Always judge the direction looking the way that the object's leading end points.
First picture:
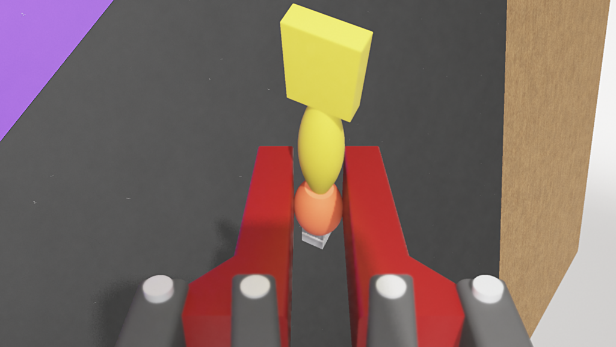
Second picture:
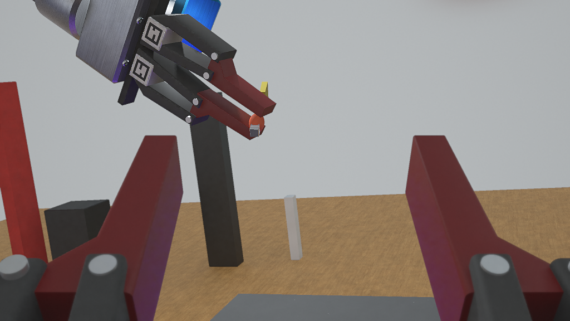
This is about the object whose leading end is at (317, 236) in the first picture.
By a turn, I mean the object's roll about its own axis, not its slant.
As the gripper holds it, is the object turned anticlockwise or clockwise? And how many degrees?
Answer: Clockwise, 26°

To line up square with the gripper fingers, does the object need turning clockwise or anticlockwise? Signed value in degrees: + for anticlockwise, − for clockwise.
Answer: 26

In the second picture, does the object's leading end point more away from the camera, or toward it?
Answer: Toward
